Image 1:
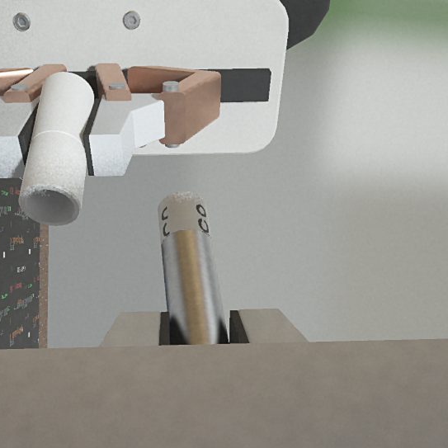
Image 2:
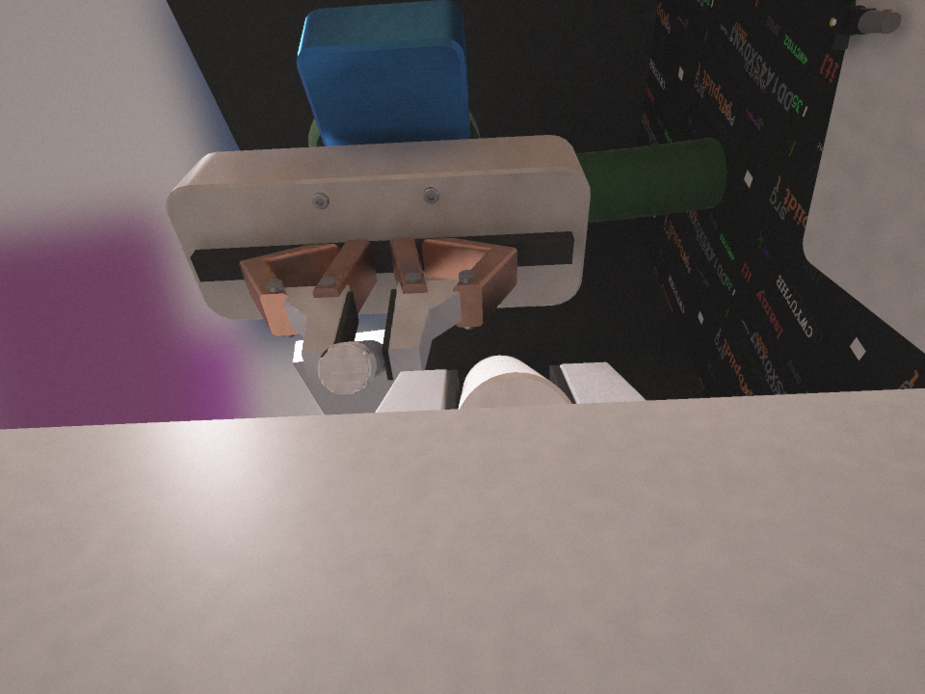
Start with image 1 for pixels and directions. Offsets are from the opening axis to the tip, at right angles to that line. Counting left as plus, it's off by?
-29.0 mm

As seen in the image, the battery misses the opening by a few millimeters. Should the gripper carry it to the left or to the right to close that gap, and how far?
To the left, 29.0 mm

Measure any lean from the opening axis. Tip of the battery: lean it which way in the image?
Right

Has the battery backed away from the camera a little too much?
No
